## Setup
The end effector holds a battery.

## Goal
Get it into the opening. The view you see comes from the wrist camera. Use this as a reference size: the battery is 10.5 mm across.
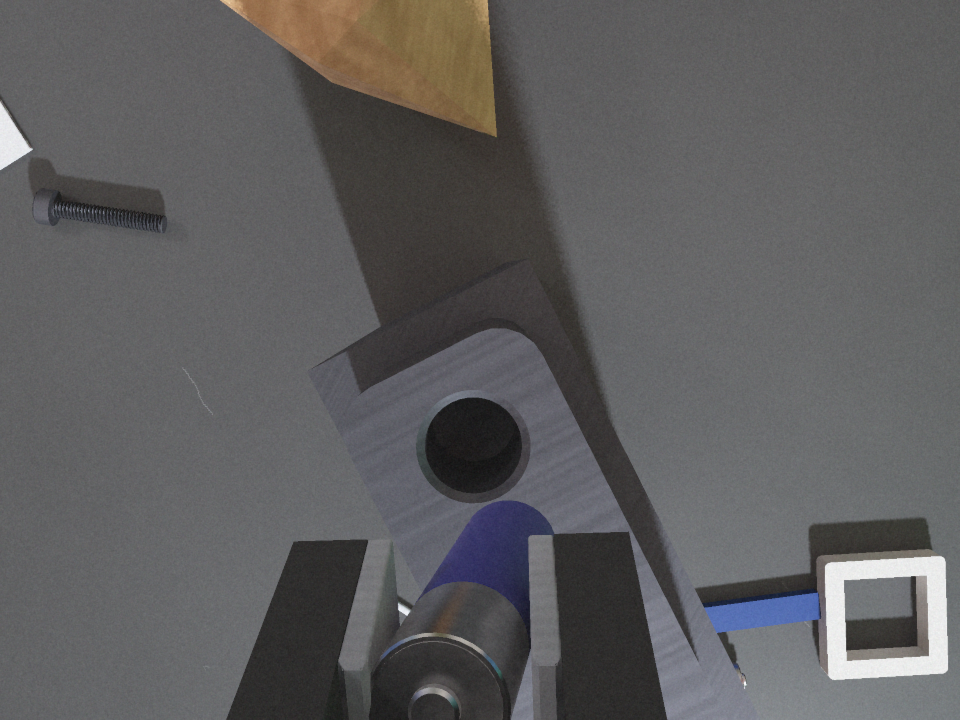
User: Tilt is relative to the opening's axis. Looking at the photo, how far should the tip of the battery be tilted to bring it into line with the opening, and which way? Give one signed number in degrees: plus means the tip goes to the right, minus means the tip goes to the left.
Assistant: -8.3°
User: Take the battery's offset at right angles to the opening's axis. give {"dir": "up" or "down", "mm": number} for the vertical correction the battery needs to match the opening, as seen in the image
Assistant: {"dir": "up", "mm": 7.5}
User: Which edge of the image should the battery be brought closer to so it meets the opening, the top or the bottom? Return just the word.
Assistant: top
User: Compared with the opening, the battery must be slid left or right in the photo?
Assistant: Left
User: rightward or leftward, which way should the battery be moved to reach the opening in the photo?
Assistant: leftward
